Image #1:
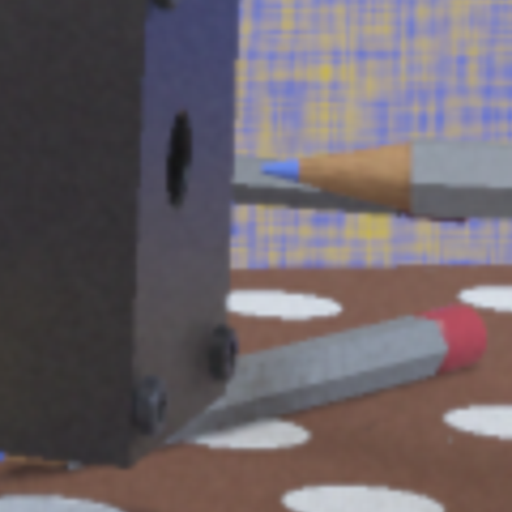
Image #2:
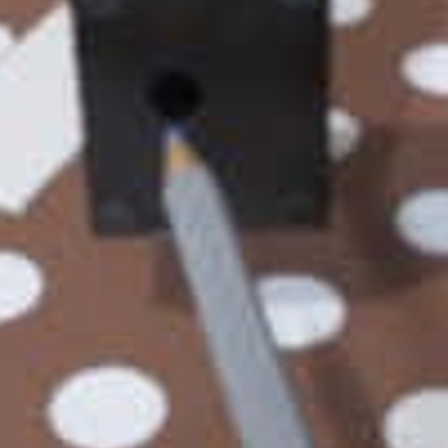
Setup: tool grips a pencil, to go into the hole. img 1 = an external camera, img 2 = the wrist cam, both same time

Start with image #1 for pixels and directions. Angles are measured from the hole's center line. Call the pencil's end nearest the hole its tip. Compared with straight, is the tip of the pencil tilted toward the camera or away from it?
The tip is tilted 11° toward the camera.
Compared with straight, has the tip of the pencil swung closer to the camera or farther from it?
closer
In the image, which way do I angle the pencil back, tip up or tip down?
Tip up
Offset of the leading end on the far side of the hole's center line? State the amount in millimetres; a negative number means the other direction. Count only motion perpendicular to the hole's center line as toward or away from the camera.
-0.7
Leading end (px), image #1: (262, 169)
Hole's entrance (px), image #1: (179, 160)
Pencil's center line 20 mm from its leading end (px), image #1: (447, 178)
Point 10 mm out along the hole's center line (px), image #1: (268, 168)
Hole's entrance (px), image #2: (176, 98)
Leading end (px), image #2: (171, 131)
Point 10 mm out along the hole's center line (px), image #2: (176, 132)
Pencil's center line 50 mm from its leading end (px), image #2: (241, 335)
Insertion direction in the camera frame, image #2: [-0.07, -0.44, 0.90]
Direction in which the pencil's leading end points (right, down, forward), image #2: [-0.26, -0.41, 0.87]
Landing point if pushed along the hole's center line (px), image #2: (172, 98)
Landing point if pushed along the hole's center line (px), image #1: (177, 161)
